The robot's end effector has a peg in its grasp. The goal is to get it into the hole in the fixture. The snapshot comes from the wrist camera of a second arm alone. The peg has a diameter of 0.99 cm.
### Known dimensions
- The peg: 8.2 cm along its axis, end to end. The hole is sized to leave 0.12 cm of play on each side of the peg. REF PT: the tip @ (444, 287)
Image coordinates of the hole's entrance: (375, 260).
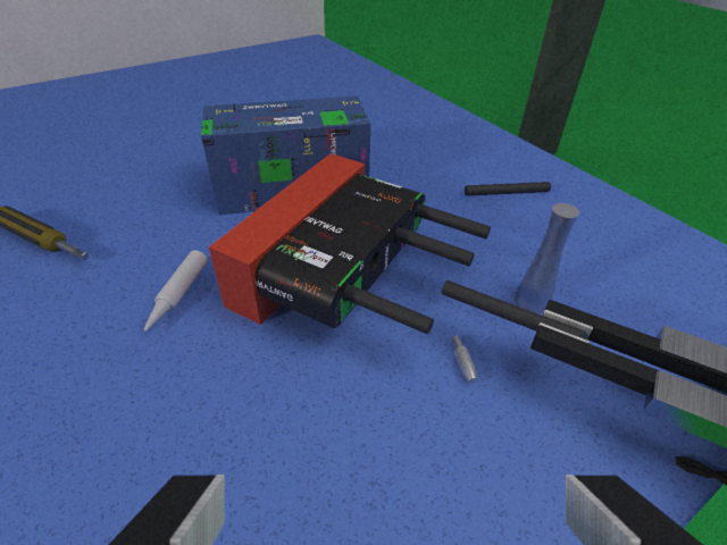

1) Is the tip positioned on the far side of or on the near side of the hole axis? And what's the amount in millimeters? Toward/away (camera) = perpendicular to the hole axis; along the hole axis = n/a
Can't tell exactly from this view: probably between 5.0 mm to the near side and 5.0 mm to the far side. A closer look or another angle would help.

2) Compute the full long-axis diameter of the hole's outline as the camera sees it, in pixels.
18 px

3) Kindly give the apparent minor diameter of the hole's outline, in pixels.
6 px

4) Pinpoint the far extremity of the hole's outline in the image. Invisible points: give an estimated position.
(377, 262)

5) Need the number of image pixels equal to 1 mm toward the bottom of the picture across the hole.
1.5

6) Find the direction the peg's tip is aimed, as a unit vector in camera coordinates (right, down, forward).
[-0.87, -0.35, 0.36]

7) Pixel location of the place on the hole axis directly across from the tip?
(444, 287)

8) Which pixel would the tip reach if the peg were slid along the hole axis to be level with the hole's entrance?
(375, 260)

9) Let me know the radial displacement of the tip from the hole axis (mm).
0.4 mm
